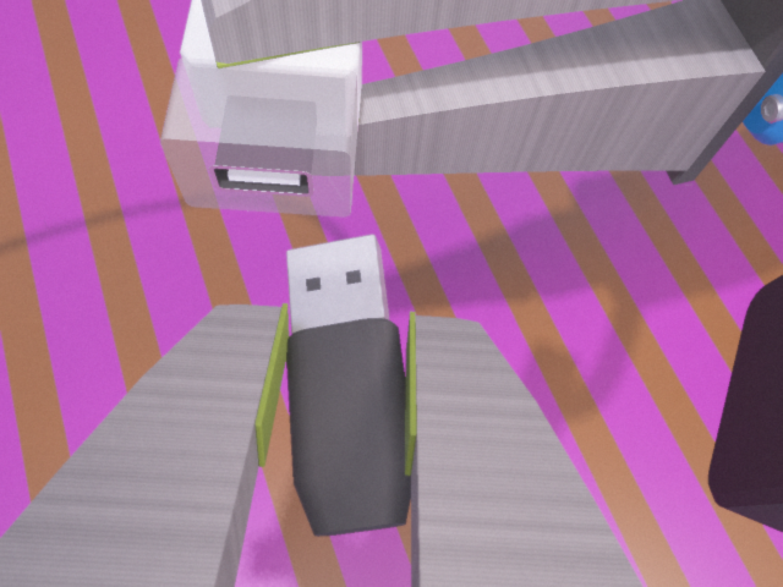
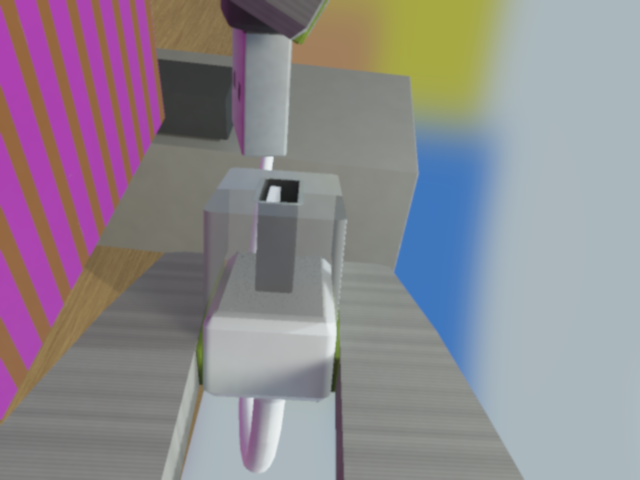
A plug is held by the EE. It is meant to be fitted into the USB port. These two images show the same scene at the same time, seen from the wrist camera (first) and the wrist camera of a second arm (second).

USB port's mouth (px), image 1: [262, 181]
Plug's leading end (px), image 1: [334, 248]
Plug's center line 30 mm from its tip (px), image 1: [355, 476]
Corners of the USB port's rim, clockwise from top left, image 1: [212, 167], [307, 174], [309, 194], [219, 187]
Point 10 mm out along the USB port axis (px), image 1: [252, 246]
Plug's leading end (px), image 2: [257, 138]
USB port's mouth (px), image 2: [280, 190]
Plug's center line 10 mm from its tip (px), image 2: [259, 42]
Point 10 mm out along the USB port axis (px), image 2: [284, 113]
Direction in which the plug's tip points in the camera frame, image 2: [-0.08, 0.87, 0.48]
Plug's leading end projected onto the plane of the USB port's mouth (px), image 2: [254, 210]
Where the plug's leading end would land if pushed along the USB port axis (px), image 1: [339, 196]
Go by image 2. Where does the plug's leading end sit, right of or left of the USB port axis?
Left
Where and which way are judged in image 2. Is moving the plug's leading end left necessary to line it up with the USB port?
No
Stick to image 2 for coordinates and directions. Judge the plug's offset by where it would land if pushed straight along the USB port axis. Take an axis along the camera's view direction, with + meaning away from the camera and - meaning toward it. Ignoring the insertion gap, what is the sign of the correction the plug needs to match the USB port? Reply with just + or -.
+
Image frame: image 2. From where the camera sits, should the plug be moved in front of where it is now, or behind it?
behind
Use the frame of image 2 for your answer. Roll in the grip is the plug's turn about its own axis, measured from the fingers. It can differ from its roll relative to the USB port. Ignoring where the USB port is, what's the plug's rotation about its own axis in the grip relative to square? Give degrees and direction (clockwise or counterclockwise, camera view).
13° counterclockwise
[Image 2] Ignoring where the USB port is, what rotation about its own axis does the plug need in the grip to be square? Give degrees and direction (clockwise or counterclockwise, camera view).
13° clockwise
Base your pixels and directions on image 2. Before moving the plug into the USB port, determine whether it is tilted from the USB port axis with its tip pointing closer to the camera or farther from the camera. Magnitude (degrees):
Farther, 9 degrees
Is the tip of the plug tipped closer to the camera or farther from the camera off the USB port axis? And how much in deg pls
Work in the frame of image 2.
Farther, 9 degrees
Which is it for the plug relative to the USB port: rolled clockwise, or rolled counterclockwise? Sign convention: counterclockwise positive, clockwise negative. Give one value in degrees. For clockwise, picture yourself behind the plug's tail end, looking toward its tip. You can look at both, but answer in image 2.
13
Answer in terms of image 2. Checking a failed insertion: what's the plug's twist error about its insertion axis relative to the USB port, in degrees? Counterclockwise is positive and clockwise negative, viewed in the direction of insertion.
13°
